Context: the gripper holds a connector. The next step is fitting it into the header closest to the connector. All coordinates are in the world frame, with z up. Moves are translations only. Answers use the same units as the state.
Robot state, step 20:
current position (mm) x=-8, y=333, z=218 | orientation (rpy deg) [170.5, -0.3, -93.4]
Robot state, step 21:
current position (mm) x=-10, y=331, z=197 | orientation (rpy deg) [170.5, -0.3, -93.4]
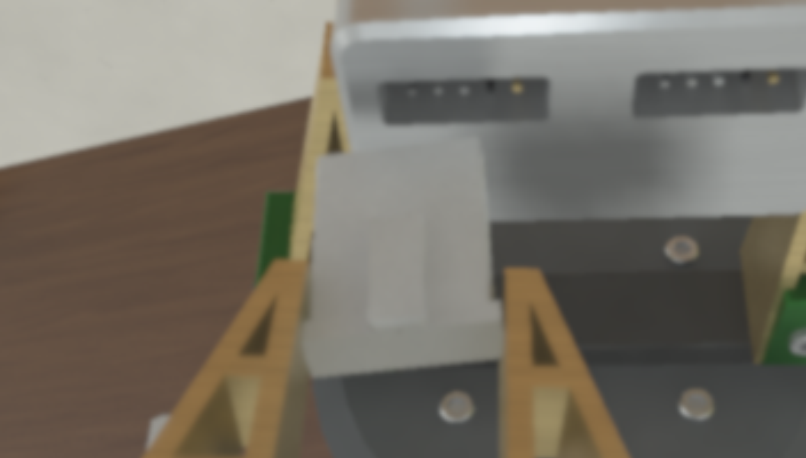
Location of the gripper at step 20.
x=-8, y=333, z=218
